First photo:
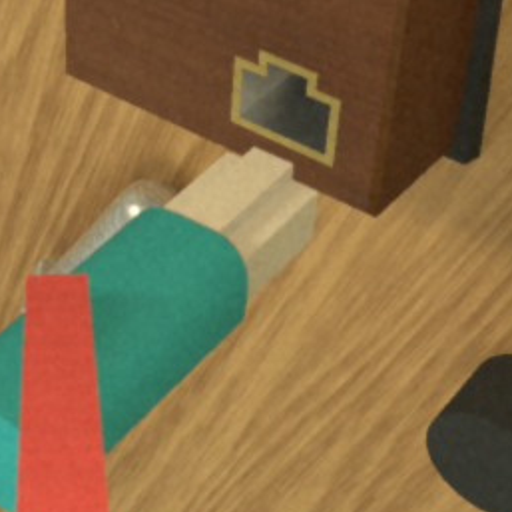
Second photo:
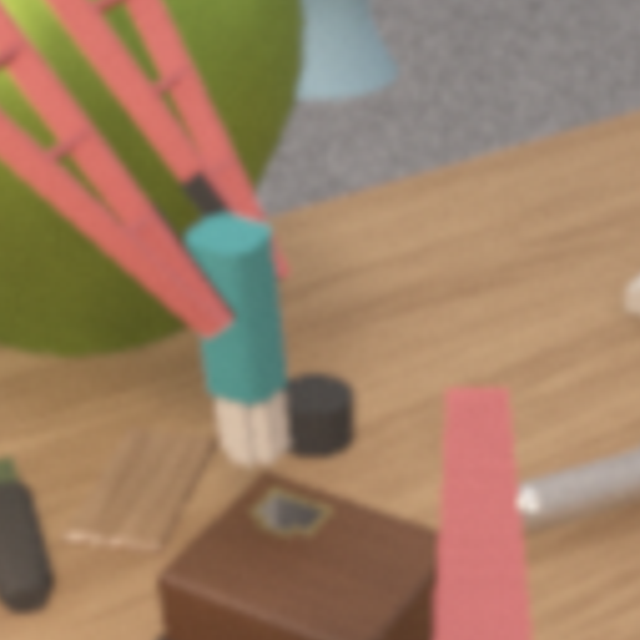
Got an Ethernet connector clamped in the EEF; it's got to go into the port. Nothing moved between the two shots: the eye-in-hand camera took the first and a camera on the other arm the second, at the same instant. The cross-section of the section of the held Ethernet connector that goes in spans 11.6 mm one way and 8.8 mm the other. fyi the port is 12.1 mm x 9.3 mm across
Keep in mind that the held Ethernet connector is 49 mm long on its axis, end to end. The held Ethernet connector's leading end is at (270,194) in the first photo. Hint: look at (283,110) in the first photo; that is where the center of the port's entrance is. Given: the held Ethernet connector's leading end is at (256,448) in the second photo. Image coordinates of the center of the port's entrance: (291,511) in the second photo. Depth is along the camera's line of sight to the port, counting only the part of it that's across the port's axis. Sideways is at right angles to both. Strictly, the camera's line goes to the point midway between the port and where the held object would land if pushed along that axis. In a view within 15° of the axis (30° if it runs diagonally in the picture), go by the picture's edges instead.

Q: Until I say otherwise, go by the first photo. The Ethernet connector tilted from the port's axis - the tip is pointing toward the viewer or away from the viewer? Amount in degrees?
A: away, 1.1°
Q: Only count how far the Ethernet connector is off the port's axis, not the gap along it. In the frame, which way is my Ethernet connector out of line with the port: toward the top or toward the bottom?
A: bottom
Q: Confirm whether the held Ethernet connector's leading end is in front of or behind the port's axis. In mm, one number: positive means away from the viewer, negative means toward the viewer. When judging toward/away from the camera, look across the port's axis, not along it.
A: -4.0
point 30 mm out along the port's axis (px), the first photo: (124,242)
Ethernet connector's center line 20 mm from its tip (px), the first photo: (164,291)
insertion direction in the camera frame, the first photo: [0.67, -0.53, 0.52]
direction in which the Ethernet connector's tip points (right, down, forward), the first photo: [0.65, -0.54, 0.54]
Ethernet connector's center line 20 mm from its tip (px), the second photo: (245,364)
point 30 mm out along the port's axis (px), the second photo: (281,390)
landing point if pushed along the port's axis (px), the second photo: (260,500)
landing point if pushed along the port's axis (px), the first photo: (338,135)
